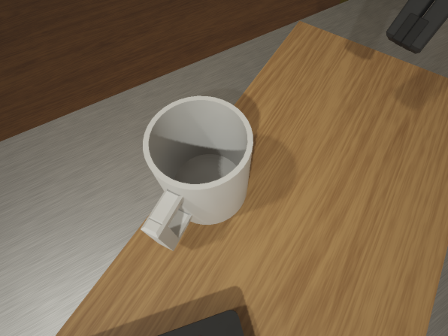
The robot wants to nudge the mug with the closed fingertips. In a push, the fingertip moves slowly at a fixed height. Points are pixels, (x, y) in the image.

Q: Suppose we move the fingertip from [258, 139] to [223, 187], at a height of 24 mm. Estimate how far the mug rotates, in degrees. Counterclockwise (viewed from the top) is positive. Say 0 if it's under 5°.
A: -17
